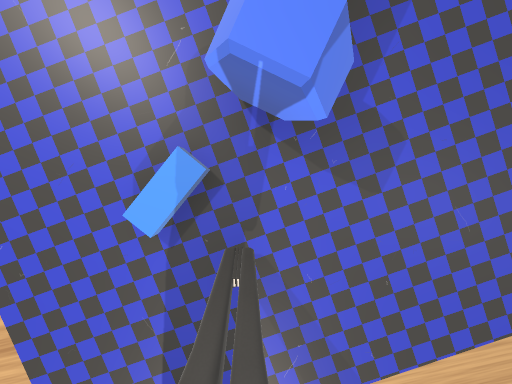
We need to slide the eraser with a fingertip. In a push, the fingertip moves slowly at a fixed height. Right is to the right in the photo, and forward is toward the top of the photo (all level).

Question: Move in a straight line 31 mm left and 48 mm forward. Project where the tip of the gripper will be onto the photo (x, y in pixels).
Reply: (184, 168)

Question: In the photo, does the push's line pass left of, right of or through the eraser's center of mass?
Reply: Right of it

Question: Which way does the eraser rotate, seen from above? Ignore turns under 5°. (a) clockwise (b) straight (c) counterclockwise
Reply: c

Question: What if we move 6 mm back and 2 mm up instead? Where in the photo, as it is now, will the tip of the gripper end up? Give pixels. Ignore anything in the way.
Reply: (239, 261)
